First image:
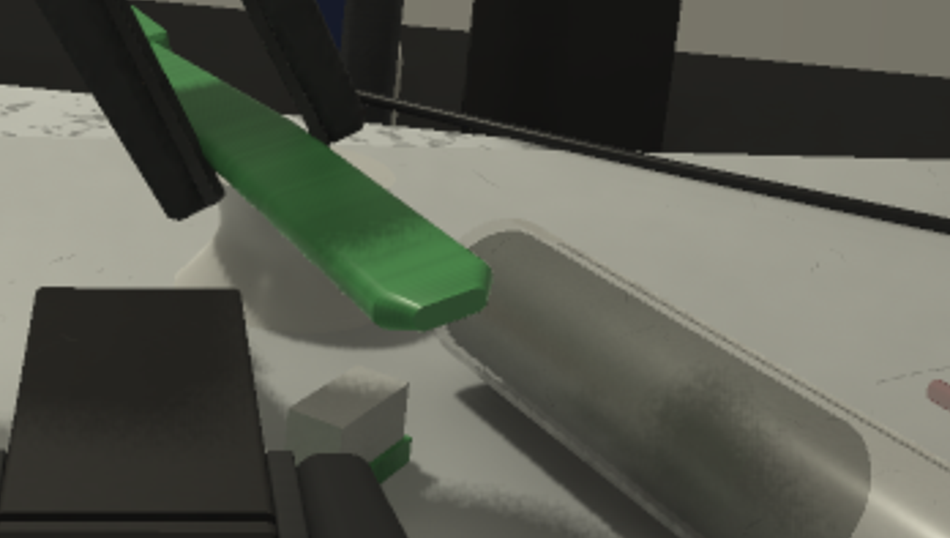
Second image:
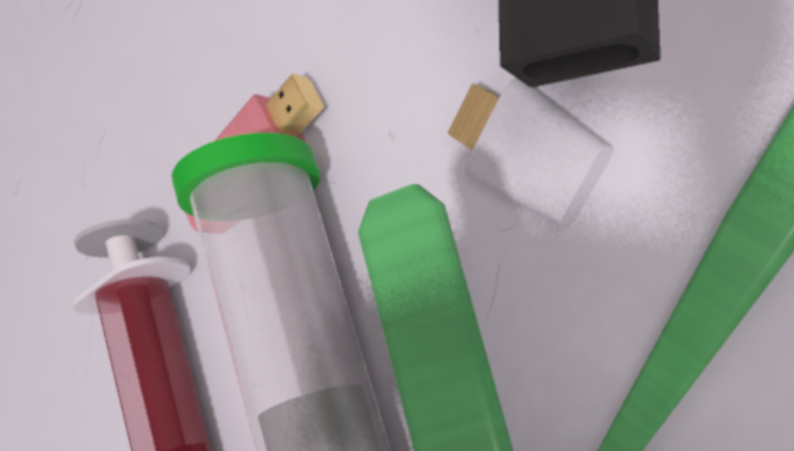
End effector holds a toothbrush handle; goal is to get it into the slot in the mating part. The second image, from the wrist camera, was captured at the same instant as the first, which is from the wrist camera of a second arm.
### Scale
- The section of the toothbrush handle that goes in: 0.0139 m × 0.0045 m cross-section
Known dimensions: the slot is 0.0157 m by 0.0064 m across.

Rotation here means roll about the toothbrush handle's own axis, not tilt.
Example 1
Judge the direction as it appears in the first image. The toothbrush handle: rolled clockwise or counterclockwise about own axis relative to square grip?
clockwise
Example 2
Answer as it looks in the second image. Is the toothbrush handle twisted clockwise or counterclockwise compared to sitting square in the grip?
counterclockwise
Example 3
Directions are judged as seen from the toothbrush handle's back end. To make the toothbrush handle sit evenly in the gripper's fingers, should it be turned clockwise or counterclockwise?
clockwise
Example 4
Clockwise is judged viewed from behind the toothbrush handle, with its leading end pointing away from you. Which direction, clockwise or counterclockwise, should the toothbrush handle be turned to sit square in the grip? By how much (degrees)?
17° clockwise
